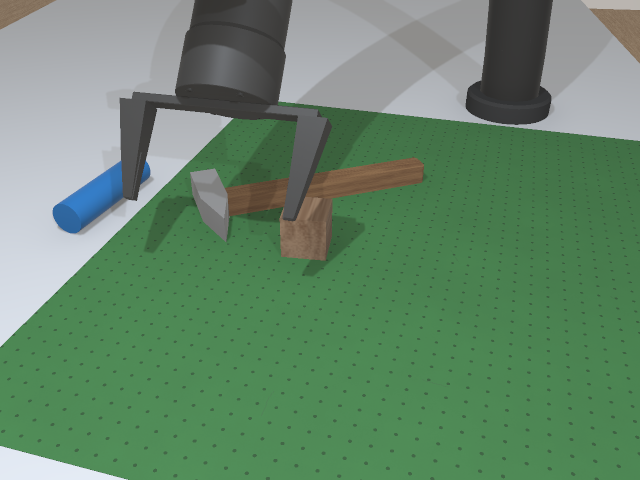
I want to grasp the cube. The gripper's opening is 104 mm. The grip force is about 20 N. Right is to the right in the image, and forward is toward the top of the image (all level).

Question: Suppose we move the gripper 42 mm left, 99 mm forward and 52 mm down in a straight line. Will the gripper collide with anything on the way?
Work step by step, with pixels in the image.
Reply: Path of the gripper's tip: (207, 209) to (179, 202)
Height above the table: 56 mm to 4 mm
After 96 mm, a finger hits the plastic rod at (119, 186).
Answer: Yes.
